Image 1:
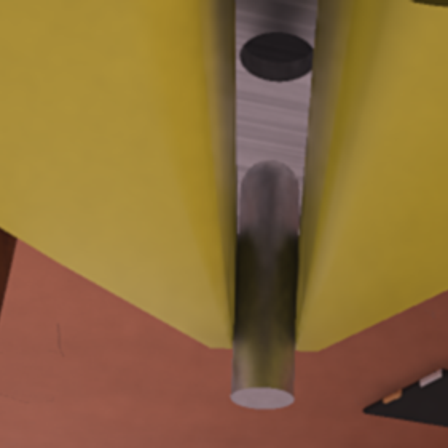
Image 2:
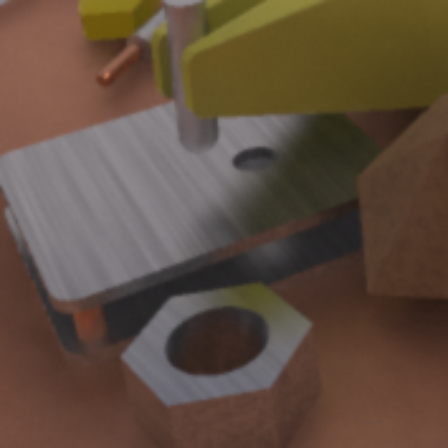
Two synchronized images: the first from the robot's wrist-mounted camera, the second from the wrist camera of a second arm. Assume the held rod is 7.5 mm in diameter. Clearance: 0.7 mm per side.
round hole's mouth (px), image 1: [277, 58]
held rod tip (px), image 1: [270, 165]
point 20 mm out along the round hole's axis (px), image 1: [268, 218]
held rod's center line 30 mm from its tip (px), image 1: [262, 390]
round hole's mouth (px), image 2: [254, 158]
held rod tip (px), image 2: [200, 150]
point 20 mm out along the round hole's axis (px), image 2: [240, 67]
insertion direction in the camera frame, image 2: [0.08, 0.92, 0.39]
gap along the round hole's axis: 7.0 mm
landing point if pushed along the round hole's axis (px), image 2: [205, 182]
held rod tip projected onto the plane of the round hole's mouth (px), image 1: [273, 115]

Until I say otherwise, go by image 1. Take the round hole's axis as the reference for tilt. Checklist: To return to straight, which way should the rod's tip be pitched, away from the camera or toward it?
The tip should be pitched 3° toward the camera.

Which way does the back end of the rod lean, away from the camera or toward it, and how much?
Toward the camera, 3 degrees.

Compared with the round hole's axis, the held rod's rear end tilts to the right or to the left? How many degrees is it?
right, 1°

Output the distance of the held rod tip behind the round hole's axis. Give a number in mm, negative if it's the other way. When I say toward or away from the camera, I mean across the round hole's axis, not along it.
11.3

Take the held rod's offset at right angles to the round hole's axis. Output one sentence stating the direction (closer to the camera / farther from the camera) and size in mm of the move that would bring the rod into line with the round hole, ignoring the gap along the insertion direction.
Move it 11.3 mm closer to the camera.

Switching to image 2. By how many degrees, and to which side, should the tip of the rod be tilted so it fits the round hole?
3° to the right
